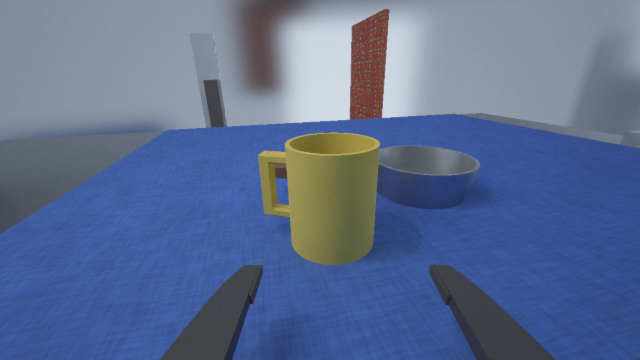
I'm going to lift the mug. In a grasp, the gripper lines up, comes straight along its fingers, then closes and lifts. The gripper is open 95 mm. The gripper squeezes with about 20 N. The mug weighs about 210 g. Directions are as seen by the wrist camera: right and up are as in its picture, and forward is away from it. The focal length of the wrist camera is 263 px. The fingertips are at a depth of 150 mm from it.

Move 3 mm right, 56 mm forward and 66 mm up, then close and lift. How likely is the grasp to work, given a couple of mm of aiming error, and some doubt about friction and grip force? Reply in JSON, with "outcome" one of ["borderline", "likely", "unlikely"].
{"outcome": "likely"}
